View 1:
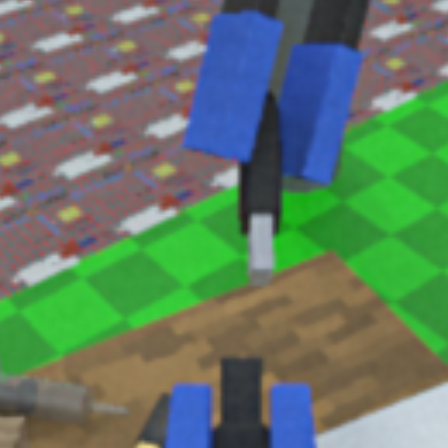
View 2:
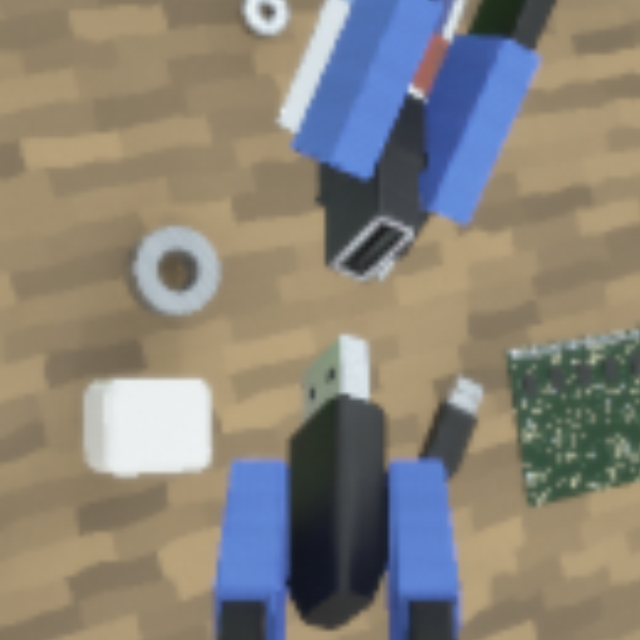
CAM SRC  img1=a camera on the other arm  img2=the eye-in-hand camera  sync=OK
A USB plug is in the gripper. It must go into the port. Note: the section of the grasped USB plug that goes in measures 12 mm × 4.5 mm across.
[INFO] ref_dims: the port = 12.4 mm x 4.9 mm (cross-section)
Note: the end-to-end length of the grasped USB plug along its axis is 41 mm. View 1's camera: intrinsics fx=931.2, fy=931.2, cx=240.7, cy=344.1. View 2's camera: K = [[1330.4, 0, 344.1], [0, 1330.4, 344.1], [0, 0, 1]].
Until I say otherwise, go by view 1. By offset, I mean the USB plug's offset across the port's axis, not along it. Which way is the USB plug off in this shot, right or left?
It's off to the right.
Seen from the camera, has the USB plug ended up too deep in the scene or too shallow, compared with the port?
Too deep
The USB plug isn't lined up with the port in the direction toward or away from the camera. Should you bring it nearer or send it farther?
Nearer
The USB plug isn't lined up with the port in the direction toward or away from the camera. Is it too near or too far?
Too far
